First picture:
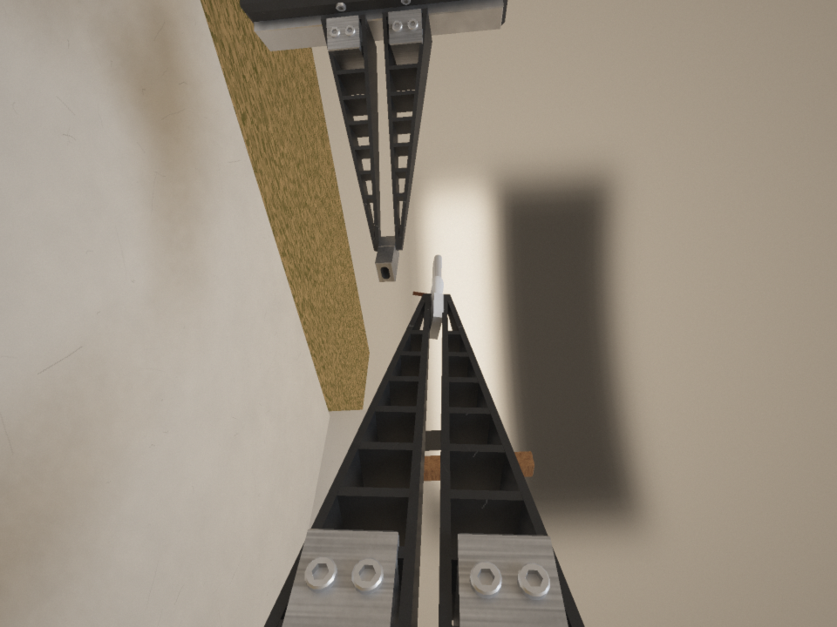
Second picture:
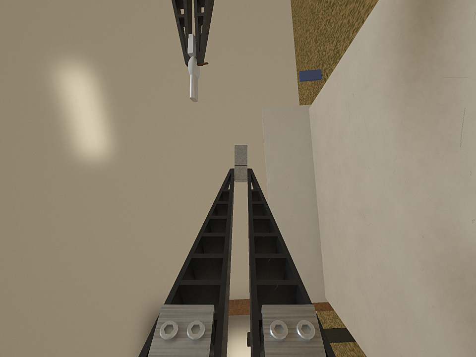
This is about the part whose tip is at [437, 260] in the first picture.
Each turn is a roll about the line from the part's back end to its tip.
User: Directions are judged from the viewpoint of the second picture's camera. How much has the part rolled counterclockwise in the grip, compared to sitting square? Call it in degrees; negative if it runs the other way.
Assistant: +9.7
